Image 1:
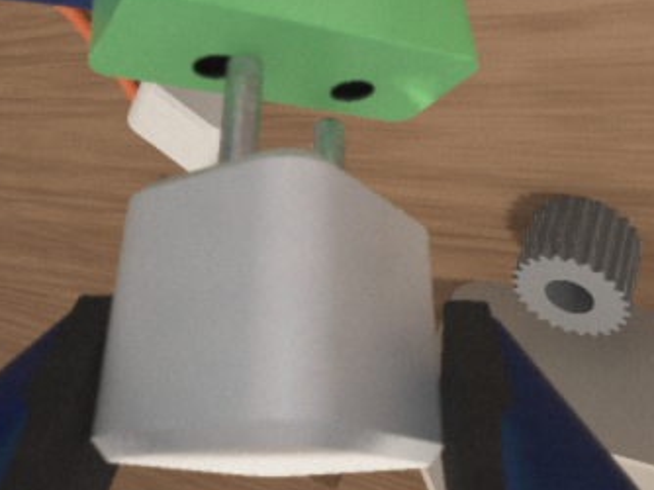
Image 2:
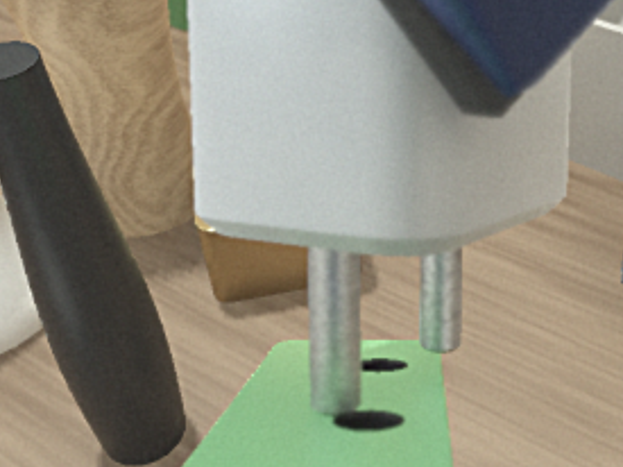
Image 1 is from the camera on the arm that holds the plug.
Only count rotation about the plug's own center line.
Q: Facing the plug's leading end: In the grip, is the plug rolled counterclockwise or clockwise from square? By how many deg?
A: 30.0° clockwise

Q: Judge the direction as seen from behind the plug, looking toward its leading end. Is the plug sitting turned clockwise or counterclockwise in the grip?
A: counterclockwise

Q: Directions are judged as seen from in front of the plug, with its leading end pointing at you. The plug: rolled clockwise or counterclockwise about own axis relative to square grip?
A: clockwise

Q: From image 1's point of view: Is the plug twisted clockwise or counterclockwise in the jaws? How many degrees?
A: 30.0° counterclockwise

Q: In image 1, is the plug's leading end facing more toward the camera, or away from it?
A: away
